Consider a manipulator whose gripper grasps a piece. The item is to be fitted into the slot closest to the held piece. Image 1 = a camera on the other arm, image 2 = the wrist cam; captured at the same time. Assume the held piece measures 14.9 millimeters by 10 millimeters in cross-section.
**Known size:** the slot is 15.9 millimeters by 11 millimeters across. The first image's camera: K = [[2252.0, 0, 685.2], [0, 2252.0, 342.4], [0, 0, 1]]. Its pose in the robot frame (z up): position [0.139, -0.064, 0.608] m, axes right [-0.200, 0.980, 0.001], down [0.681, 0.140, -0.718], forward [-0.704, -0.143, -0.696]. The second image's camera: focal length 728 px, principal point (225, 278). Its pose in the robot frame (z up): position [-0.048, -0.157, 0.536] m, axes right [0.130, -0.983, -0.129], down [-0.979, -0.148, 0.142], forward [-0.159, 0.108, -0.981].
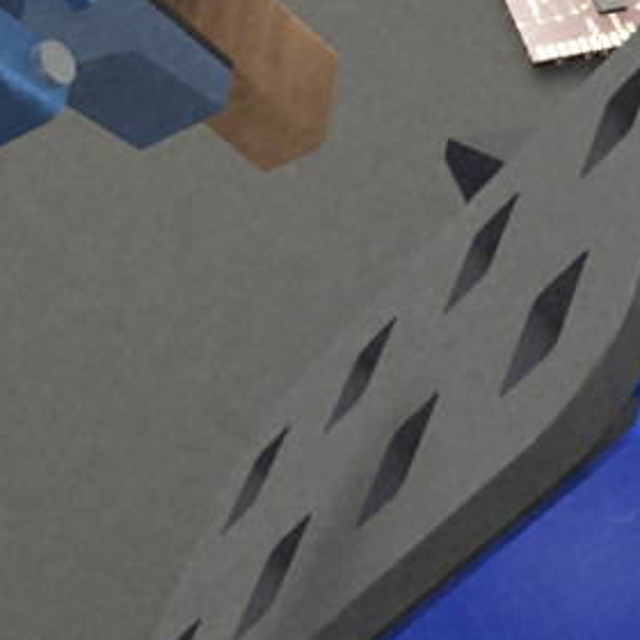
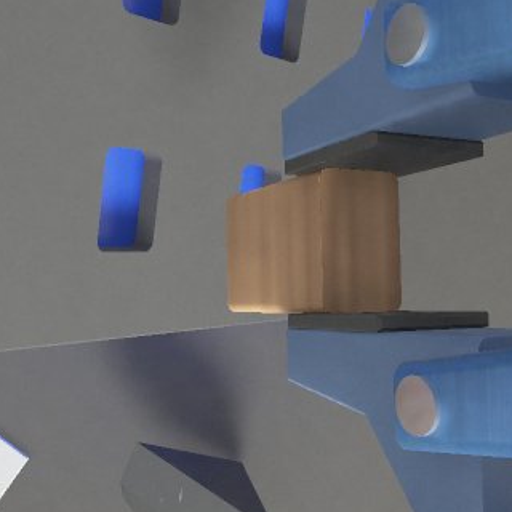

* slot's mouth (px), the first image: (480, 253)
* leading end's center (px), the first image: (300, 113)
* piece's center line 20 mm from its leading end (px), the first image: (183, 12)
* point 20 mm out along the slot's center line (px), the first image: (343, 161)
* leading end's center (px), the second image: (261, 254)
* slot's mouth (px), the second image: (130, 201)
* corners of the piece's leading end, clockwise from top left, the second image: (225, 196), (292, 199), (295, 310), (228, 312)
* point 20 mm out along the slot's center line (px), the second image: (223, 221)
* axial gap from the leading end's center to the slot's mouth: 26.9 mm
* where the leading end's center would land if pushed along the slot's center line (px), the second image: (131, 222)
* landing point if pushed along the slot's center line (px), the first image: (485, 238)

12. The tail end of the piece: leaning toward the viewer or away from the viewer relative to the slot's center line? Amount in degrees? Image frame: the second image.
toward, 23 deg

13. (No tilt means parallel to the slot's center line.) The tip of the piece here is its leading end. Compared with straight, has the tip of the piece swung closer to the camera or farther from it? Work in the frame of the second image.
farther

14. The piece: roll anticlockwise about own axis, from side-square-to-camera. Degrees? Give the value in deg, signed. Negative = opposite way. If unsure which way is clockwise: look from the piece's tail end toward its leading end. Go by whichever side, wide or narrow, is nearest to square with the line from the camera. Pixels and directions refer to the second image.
-7

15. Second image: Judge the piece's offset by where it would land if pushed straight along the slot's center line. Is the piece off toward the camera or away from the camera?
away from the camera

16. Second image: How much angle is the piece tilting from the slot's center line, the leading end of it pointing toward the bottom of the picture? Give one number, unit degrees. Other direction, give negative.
+10

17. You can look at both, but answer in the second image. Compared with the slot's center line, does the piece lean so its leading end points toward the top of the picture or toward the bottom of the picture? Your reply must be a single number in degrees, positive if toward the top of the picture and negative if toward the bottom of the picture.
-10

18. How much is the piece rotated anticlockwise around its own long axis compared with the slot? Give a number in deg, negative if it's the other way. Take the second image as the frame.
+1
